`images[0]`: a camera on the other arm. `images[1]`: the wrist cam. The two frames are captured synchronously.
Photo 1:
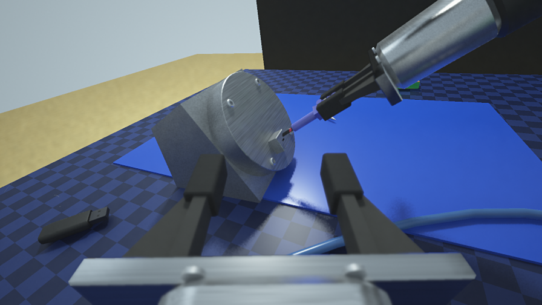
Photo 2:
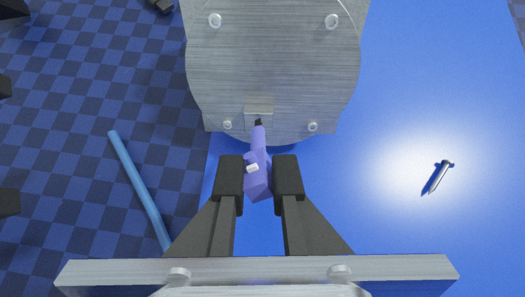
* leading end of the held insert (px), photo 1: [282, 135]
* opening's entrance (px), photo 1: [283, 139]
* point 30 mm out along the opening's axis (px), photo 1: [311, 126]
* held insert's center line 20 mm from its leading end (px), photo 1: [300, 123]
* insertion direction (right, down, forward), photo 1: [-0.77, 0.33, 0.55]
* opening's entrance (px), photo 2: [258, 123]
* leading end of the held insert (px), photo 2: [257, 119]
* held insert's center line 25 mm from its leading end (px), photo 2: [258, 143]
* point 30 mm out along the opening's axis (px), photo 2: [255, 157]
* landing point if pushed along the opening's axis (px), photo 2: [257, 117]
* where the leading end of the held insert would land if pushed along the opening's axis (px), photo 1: [280, 136]
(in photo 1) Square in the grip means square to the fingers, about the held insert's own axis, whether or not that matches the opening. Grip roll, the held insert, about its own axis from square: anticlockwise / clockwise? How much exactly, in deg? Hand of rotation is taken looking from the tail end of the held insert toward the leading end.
Unclear from this view: somewhere between 21° anticlockwise and 63° anticlockwise. I'd look again from closer, or from another side.
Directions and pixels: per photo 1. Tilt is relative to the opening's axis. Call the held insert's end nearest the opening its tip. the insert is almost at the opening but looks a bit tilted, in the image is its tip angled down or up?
its tip is angled down.
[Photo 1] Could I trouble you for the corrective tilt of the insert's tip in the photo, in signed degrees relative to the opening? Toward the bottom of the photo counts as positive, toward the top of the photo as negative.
-6°
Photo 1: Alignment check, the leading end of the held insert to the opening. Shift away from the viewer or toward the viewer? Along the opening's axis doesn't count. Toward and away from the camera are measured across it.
away
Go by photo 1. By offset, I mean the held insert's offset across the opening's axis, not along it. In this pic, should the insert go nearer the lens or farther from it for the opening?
Farther
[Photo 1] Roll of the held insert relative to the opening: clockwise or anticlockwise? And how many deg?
Can't tell exactly from this view: probably between 10° anticlockwise and 51° anticlockwise. A closer look or another angle would help.
